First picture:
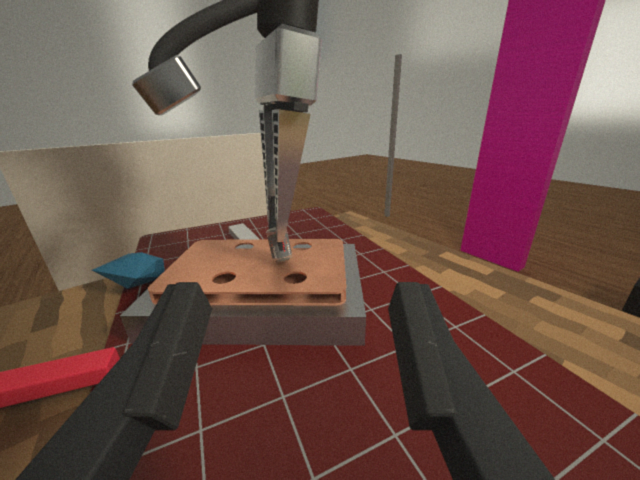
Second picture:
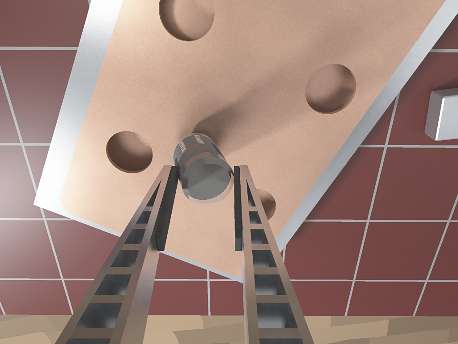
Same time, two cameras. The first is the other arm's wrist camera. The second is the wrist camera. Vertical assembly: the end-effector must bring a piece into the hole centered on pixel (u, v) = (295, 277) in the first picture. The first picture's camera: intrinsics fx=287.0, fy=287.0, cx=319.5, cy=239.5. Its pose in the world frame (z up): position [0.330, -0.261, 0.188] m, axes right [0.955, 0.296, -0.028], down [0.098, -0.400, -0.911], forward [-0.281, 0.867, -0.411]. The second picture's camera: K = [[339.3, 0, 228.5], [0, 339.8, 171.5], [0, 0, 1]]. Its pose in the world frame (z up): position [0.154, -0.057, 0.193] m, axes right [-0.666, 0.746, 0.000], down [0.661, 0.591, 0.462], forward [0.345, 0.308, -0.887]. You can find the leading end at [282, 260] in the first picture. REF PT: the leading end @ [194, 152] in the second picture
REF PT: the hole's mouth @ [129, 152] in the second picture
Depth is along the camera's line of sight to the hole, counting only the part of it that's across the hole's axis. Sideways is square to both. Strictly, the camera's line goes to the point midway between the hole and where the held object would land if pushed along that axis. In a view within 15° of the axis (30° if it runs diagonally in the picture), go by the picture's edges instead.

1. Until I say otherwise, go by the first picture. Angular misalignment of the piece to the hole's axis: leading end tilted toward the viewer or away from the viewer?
Toward
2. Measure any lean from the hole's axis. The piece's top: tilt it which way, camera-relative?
Toward the camera.
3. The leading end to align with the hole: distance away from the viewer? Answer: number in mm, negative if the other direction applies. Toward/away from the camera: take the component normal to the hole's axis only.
-29.5
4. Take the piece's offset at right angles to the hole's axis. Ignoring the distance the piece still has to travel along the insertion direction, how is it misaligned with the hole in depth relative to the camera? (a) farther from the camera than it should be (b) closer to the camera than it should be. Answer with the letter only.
a
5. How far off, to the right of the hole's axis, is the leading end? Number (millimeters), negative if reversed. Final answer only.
-10.6
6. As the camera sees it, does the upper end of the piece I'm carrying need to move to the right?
Yes
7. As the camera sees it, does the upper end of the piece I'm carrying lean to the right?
No
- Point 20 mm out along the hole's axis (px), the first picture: [293, 258]
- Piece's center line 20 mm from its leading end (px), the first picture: [278, 241]
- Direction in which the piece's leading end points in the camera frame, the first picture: [0.18, 0.96, 0.20]
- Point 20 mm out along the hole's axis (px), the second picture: [117, 172]
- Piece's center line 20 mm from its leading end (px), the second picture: [202, 169]
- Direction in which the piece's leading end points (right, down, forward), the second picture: [-0.26, -0.40, 0.88]
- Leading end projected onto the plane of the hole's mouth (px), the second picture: [194, 149]
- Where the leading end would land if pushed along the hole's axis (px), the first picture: [283, 263]
